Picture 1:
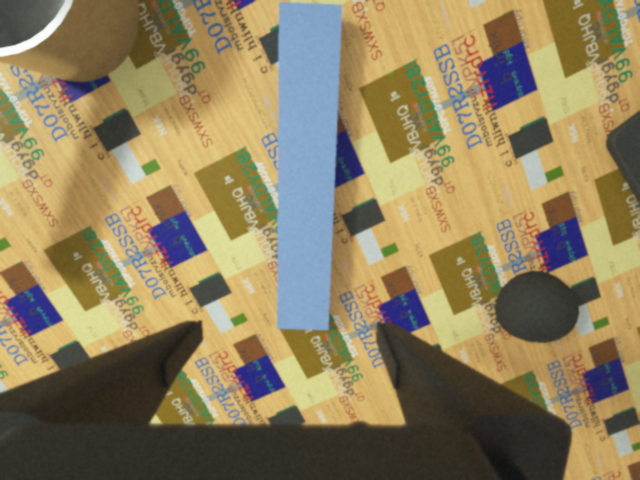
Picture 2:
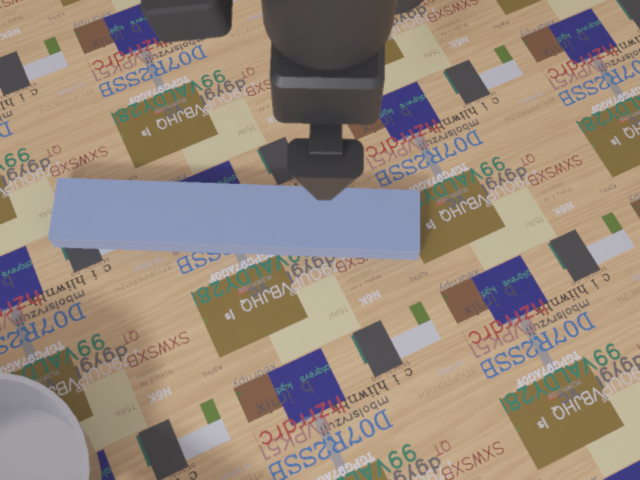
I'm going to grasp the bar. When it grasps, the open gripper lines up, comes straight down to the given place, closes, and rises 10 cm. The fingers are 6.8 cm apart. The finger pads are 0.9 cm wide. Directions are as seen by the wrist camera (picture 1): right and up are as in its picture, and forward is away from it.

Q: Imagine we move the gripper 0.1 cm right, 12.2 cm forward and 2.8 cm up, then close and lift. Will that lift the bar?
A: Yes.

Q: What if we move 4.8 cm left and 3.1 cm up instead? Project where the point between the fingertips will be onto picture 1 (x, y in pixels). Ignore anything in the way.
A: [168, 250]

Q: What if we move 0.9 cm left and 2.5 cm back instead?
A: [251, 356]
